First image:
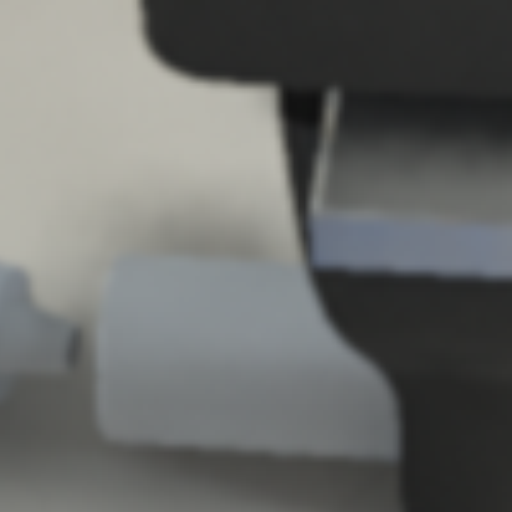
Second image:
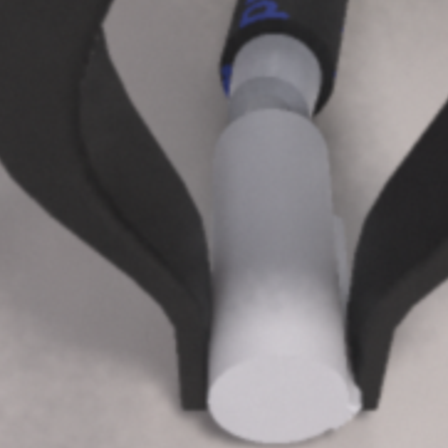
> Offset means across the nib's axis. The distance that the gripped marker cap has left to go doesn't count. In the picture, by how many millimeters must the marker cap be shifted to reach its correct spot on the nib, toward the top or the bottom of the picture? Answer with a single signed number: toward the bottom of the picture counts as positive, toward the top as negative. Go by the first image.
+0.8 mm
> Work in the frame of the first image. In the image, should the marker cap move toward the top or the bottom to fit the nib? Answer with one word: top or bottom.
bottom
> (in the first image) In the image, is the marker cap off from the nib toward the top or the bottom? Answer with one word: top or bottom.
top
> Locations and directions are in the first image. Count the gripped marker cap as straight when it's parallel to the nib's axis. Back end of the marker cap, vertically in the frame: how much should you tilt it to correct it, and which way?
7°, down
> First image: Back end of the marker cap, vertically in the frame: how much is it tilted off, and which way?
7°, up
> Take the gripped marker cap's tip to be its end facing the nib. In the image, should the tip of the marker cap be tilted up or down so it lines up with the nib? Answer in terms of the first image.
up
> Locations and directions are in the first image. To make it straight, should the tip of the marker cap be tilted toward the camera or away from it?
The tip should be tilted 6° away from the camera.
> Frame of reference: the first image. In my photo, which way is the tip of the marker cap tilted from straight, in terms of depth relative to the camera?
Toward the camera
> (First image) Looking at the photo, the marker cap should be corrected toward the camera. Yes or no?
Yes
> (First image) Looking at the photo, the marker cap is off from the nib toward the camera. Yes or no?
No
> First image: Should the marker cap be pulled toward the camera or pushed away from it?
pulled
